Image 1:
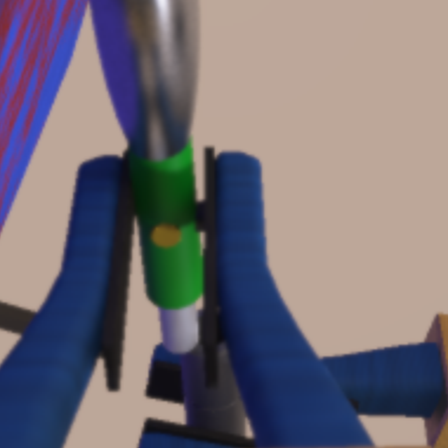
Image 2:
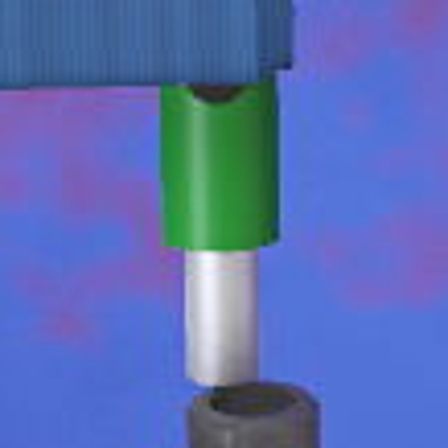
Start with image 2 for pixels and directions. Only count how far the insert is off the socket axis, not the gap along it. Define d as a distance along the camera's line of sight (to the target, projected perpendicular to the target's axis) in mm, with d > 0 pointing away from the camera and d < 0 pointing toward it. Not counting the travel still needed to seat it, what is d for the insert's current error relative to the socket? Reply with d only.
3.8
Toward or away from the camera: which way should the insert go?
Toward the camera
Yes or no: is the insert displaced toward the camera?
No
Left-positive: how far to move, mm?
-1.7 mm
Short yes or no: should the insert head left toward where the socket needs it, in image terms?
No
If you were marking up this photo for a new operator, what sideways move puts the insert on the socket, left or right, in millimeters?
Right, 1.7 mm
